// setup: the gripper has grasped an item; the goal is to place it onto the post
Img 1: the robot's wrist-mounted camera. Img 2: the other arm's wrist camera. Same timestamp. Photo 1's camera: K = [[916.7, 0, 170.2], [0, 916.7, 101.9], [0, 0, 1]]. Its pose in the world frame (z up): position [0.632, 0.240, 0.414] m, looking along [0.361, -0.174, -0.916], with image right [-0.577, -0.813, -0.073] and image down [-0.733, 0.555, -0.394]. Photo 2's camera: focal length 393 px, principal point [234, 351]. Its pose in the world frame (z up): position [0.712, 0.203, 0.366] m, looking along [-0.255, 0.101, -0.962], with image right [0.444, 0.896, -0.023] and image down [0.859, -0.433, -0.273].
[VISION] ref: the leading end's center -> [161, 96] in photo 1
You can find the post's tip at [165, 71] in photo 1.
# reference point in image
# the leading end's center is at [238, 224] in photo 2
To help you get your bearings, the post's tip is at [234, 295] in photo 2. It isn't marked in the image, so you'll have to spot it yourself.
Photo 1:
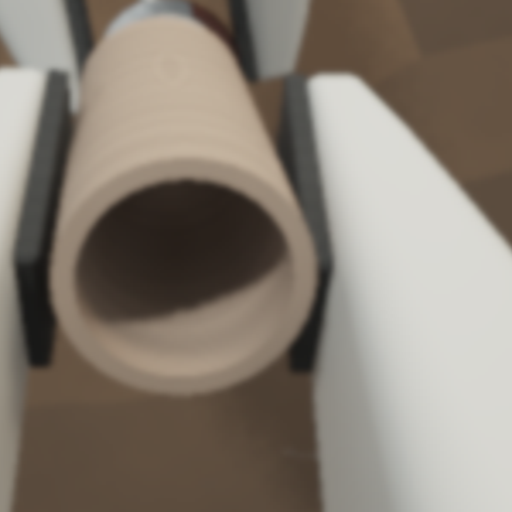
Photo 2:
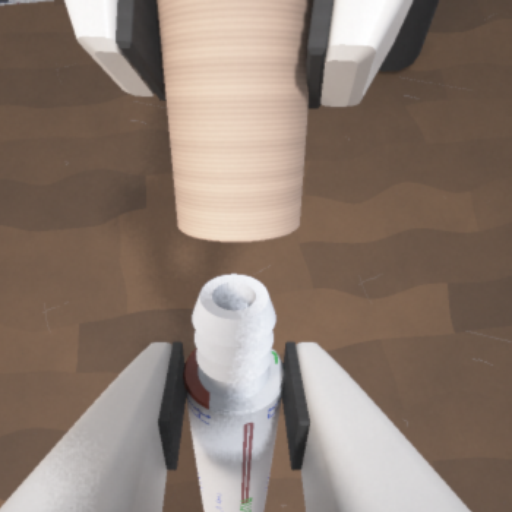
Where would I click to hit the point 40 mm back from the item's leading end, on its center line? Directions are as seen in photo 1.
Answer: [178, 236]
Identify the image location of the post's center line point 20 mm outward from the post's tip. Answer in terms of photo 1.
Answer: [161, 72]
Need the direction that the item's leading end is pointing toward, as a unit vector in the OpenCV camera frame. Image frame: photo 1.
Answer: [-0.05, -0.31, 0.95]
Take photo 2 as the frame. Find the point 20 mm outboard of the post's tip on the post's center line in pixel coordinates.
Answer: [234, 196]
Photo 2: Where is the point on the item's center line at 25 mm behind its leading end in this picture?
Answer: [236, 40]
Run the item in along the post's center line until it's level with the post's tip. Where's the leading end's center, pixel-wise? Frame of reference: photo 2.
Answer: [238, 285]
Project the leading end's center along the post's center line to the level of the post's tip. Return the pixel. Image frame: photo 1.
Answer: [163, 93]
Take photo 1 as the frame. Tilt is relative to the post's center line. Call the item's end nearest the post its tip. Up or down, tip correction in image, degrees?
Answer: Down 15°
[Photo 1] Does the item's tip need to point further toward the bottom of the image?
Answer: Yes
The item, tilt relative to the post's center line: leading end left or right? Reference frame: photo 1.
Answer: left
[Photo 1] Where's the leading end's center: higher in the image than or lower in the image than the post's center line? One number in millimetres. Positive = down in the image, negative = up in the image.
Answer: 3.1
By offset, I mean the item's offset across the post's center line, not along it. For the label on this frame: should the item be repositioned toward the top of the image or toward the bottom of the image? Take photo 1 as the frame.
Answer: Top
